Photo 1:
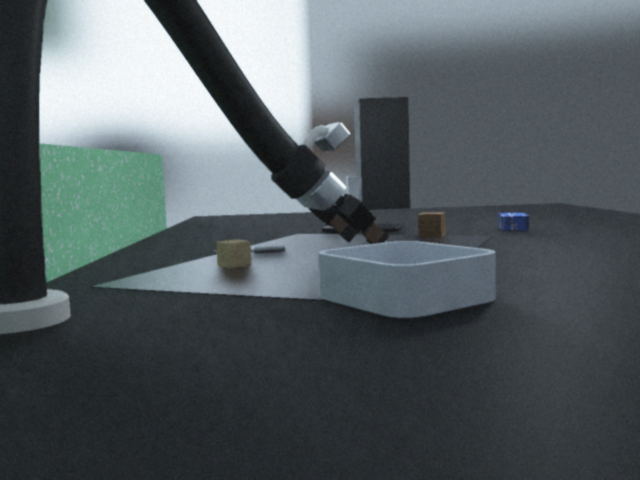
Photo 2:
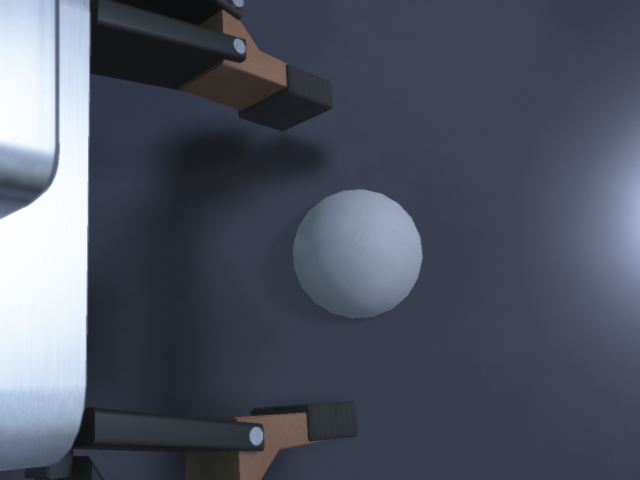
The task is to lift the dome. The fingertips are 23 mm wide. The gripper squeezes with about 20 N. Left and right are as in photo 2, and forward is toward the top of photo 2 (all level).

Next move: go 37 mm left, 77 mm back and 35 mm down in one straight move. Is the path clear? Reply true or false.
false
